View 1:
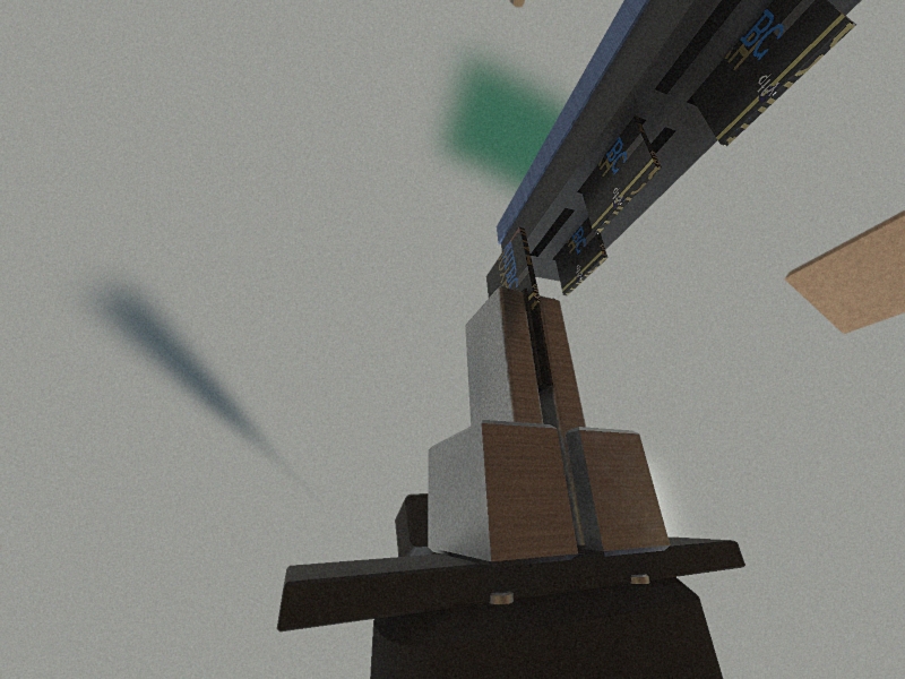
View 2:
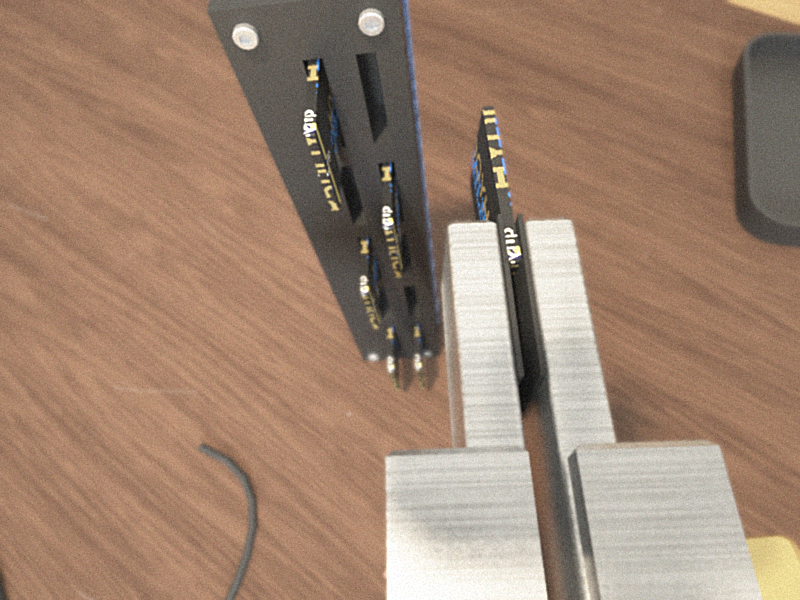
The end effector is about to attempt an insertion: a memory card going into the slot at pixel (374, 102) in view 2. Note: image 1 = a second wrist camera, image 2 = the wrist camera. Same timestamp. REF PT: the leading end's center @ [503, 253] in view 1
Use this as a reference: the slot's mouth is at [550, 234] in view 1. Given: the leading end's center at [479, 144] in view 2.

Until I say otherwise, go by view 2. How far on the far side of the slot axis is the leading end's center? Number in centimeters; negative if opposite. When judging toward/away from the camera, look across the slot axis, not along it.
-0.04

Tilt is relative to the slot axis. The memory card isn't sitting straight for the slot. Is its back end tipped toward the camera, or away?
Away

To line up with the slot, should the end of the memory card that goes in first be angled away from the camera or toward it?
away

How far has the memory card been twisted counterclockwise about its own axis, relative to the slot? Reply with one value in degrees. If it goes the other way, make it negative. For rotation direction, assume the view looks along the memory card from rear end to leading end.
-5

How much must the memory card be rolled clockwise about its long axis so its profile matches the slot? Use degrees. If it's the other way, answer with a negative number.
-5
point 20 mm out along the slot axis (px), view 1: [559, 275]
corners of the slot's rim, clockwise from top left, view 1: [565, 207], [575, 210], [538, 256], [529, 255]
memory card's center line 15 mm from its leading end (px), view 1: [508, 284]
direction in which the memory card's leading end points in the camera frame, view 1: [-0.02, -0.83, 0.56]
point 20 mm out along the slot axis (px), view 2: [375, 174]
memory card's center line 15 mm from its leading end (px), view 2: [490, 208]
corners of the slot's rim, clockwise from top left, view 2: [355, 54], [375, 52], [391, 143], [374, 144]
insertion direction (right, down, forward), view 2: [-0.03, -0.89, 0.45]
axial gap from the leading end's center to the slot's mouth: 1.48 cm
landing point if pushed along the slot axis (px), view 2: [473, 92]
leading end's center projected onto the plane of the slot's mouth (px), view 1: [500, 223]

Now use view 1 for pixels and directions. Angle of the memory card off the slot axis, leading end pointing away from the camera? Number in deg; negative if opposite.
7

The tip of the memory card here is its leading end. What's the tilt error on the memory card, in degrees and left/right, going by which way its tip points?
2° left

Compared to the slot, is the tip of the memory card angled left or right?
Left.

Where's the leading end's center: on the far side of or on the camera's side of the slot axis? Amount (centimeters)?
camera's side, 1.25 cm

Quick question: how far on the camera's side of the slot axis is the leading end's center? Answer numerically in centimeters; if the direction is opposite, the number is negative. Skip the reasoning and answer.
1.25
